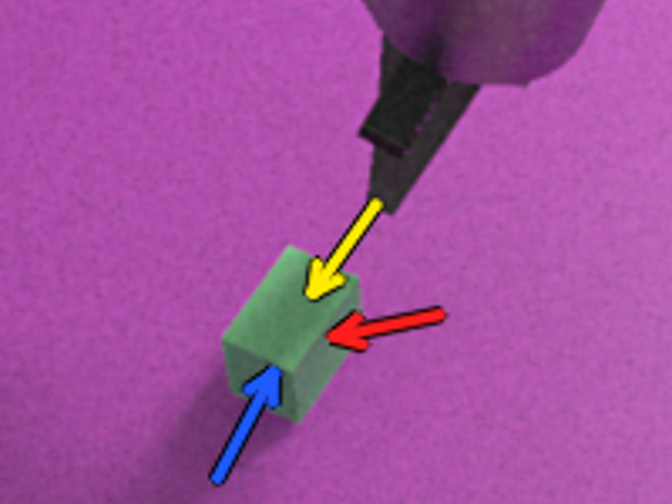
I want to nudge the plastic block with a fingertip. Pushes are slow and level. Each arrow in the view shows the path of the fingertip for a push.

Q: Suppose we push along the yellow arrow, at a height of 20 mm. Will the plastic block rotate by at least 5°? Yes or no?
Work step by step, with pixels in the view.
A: The push goes from (376, 204) to (312, 293).
In the view, it goes mostly down.
The center of mass is at (294, 334). Projected to the push's height, it's at (292, 321).
The push's line passes through the center of mass.
Pushing down, through the center of mass, slides it with almost no turn.
Answer: No
